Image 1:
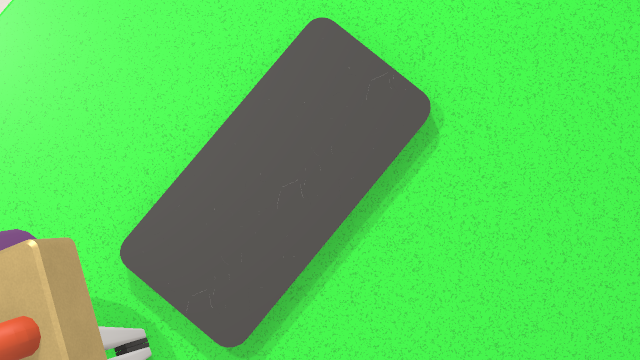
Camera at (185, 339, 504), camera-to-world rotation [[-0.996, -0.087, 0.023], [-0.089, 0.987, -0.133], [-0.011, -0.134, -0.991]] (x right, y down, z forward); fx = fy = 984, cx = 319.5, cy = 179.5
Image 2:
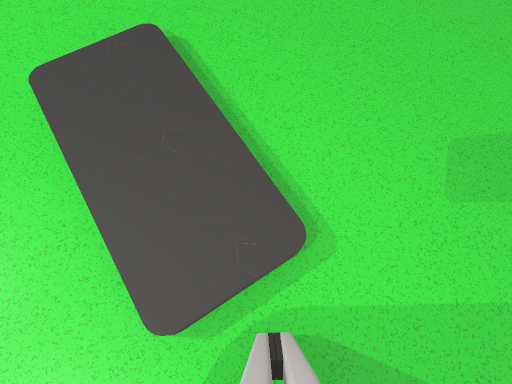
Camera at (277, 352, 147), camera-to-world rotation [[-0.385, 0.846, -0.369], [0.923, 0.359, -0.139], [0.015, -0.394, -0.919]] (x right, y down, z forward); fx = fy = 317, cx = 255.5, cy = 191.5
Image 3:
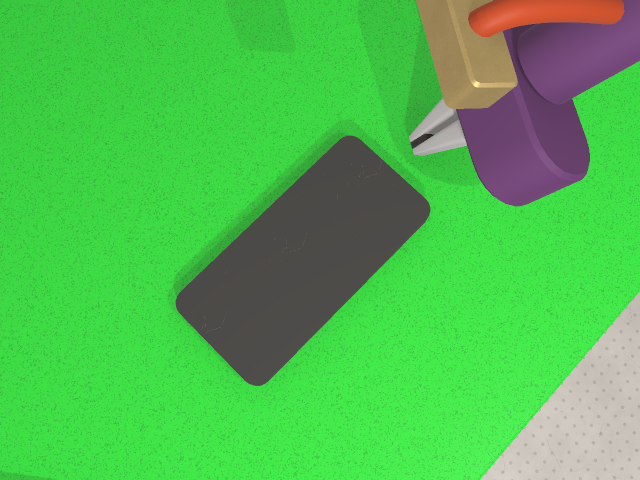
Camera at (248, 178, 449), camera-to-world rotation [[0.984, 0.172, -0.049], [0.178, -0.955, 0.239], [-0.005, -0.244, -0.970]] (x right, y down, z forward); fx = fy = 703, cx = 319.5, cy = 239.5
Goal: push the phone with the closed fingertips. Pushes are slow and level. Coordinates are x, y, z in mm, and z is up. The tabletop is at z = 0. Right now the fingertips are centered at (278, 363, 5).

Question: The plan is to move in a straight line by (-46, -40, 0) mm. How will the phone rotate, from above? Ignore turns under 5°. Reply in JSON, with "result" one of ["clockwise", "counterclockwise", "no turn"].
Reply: {"result": "counterclockwise"}

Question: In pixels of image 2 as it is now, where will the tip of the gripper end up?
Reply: (231, 208)

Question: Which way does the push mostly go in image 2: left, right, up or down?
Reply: up

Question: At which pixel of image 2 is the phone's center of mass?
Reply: (156, 151)
